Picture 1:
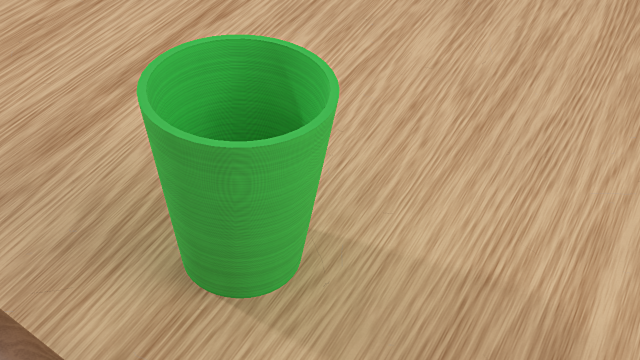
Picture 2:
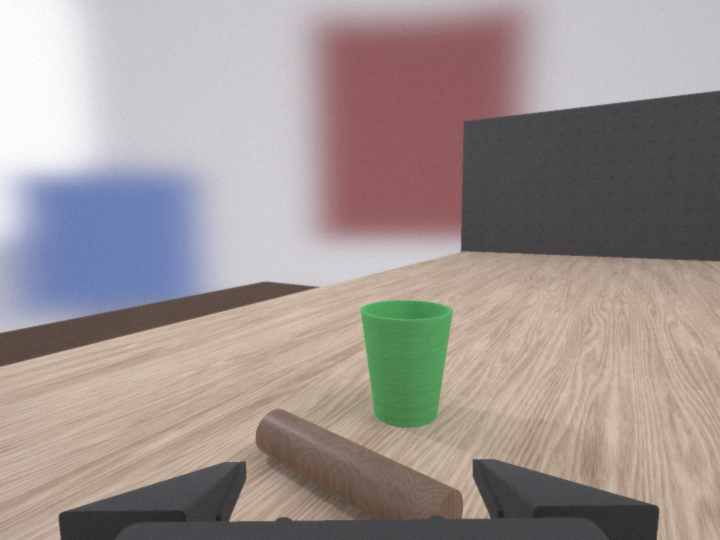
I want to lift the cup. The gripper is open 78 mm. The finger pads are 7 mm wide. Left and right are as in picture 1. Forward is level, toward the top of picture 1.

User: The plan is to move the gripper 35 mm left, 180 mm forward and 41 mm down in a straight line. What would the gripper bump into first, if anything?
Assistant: The wooden rod
